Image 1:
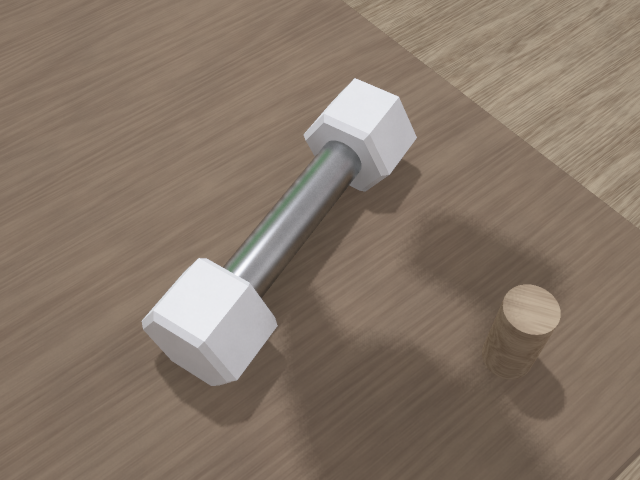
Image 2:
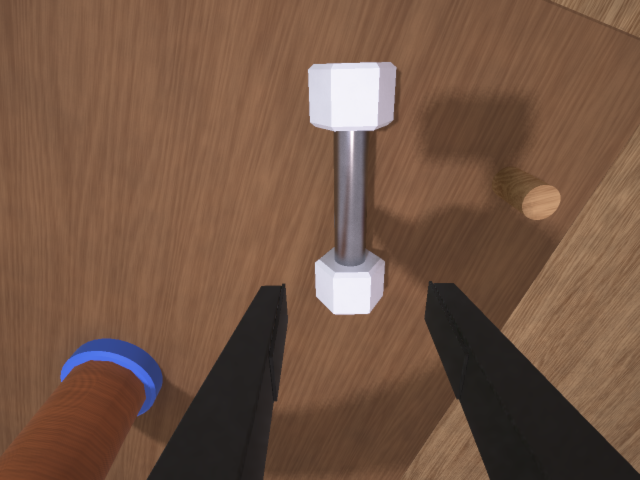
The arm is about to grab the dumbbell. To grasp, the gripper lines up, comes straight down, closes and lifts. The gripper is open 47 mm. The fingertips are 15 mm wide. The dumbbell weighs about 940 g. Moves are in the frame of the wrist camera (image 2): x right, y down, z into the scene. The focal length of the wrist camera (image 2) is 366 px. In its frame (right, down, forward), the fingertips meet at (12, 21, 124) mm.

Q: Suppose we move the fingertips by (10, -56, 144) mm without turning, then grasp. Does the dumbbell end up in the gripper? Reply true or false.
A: true

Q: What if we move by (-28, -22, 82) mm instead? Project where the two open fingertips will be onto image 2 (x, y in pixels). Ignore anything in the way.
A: (249, 237) and (333, 236)

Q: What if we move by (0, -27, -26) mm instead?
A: (278, 216) and (454, 213)
